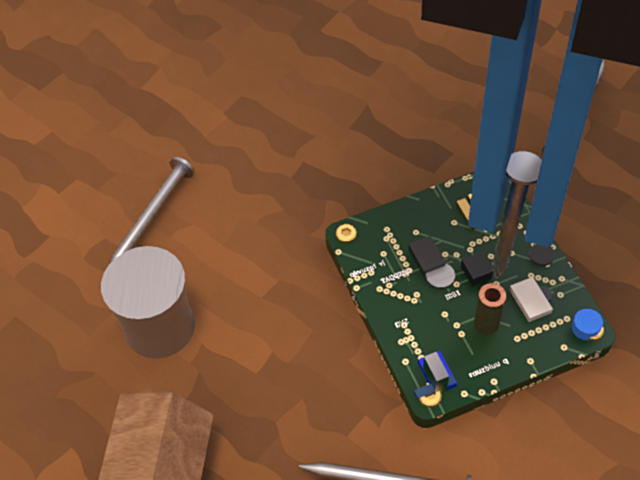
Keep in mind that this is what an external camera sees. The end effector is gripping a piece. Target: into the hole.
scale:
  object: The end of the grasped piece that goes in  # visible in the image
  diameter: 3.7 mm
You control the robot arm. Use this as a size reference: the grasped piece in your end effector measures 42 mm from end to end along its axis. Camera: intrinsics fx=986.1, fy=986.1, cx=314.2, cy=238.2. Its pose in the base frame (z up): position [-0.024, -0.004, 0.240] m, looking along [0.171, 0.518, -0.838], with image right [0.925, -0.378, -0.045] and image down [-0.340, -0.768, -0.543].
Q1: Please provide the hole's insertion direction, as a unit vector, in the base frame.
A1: [0.00, 0.00, -1.00]

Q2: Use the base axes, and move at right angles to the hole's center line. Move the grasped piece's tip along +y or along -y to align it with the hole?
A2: +y

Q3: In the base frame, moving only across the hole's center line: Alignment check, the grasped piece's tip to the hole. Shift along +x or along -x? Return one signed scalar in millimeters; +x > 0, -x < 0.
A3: 0.6

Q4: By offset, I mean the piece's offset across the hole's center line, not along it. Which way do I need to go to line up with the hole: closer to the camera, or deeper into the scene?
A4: Deeper into the scene.

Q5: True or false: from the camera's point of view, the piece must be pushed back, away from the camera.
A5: True

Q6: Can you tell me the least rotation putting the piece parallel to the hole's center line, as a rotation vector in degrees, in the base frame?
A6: [1, -3, 0]

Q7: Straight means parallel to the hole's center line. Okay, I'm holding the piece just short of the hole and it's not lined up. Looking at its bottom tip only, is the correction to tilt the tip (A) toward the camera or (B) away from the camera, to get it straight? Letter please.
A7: B

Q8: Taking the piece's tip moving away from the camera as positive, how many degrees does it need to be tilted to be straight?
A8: 2.8°

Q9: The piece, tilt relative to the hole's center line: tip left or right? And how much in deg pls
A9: 1.2° left

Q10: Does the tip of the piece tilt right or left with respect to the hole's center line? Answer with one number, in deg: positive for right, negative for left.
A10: -1.2

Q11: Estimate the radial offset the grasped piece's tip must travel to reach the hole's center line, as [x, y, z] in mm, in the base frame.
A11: [0.6, 0.9, 0.0]

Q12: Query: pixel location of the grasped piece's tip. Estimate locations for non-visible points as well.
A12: (496, 277)

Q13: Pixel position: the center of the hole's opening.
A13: (492, 295)

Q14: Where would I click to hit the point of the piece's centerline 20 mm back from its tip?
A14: (508, 228)

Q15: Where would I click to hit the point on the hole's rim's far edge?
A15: (494, 288)

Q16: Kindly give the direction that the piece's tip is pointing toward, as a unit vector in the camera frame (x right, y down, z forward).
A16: [0.01, 0.58, 0.82]

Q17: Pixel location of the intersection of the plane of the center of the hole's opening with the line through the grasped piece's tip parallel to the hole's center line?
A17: (492, 298)

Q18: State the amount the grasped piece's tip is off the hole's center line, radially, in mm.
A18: 1.1
